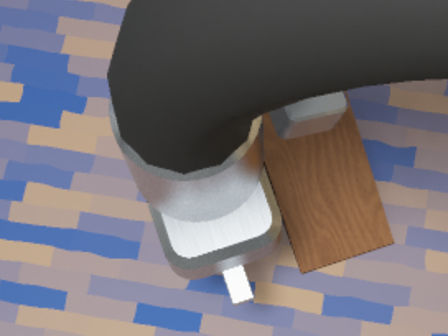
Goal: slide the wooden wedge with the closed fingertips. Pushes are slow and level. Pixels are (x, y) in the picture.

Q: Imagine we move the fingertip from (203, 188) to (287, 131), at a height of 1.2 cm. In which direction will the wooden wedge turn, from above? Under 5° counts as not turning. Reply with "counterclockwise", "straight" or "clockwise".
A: clockwise

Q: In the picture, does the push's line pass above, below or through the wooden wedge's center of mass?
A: Above it

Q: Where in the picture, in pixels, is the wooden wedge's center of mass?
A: (315, 163)

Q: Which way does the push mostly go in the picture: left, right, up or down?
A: right
